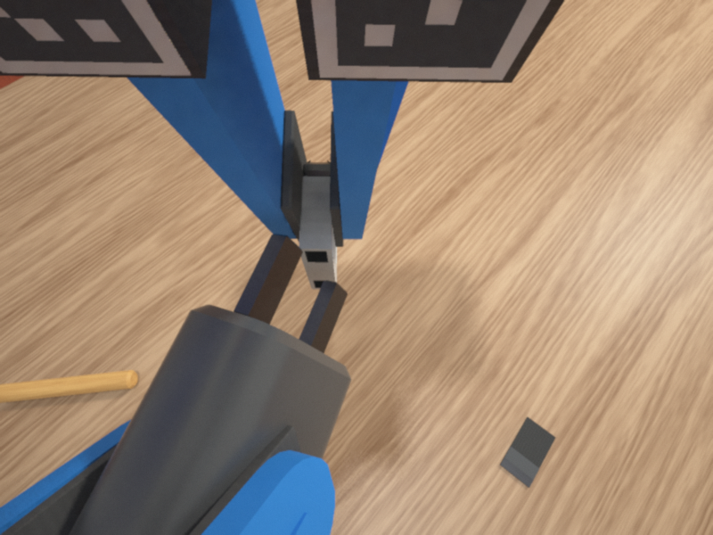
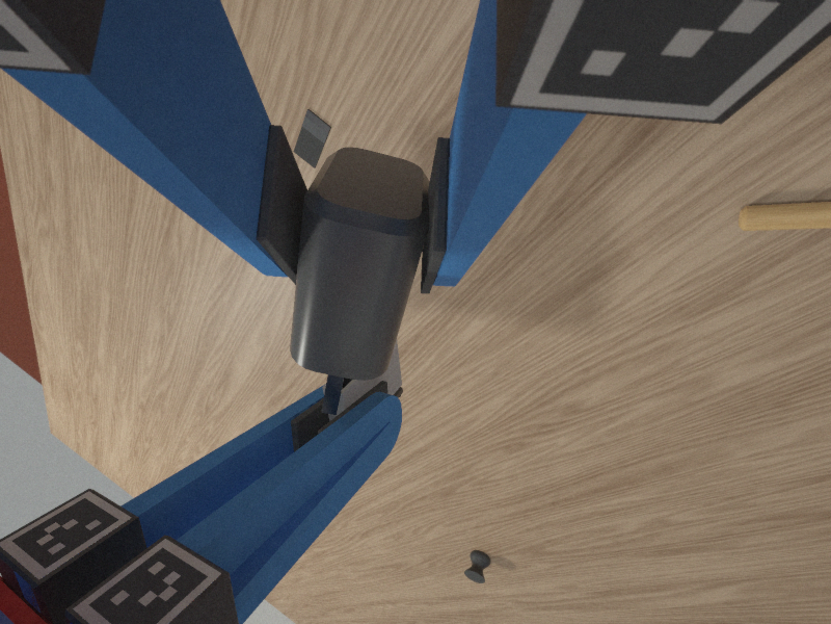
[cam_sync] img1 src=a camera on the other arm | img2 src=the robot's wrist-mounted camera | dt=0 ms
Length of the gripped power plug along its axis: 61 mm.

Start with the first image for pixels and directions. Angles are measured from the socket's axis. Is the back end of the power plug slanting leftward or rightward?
It slants leftward.
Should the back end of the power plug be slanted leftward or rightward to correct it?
It should be slanted rightward.
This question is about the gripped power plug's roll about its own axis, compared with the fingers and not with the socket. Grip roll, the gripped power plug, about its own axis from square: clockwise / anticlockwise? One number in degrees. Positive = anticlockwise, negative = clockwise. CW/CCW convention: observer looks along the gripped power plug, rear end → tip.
-2.1
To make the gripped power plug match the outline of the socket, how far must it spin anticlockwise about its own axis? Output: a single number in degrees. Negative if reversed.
-27.0
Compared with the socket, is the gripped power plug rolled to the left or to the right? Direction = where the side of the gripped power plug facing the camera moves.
left
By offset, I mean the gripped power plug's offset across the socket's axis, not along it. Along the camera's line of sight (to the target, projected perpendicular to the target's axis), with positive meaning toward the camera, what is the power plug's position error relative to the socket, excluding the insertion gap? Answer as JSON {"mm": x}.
{"mm": 12.4}
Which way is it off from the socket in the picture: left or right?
Left
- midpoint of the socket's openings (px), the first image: (320, 272)
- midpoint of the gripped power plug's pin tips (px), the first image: (315, 265)
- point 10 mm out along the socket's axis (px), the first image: (318, 309)
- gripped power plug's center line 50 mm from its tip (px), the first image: (210, 500)
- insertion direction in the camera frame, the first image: [0.00, -0.94, 0.34]
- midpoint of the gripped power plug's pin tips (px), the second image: (337, 376)
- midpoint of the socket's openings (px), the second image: (362, 361)
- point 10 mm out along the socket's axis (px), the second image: (358, 334)
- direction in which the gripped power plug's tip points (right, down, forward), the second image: [-0.24, 0.77, 0.59]
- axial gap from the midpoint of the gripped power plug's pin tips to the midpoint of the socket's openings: 2.7 mm
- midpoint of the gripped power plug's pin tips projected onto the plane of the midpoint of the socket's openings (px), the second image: (339, 384)
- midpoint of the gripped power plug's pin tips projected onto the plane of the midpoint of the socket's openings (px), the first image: (315, 254)
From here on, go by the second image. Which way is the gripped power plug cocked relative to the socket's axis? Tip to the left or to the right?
left
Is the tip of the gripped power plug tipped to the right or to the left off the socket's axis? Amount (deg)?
left, 15.5°
